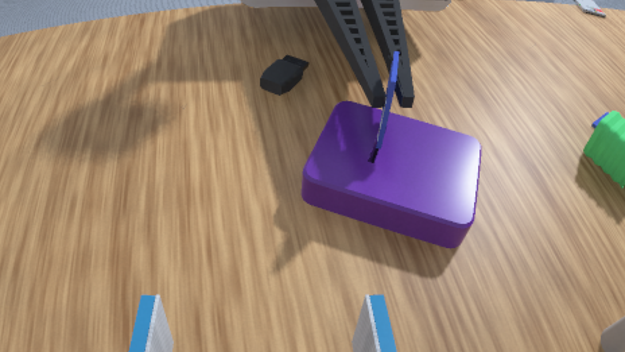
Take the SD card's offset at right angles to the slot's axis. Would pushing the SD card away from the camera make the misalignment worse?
Yes
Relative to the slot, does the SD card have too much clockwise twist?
No.
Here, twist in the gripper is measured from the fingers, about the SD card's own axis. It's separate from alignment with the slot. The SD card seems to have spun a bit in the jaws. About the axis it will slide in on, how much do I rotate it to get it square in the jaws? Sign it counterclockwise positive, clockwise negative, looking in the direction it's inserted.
17°
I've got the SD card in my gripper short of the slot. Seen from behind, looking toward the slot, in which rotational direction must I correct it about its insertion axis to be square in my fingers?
Counter-clockwise
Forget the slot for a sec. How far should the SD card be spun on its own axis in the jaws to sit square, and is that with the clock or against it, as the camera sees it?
17 degrees against the clock
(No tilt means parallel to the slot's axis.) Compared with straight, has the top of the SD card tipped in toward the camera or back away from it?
It has tipped 3 degrees back away from the camera.
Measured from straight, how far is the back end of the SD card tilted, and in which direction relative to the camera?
3°, away from the camera
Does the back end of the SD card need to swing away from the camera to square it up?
No
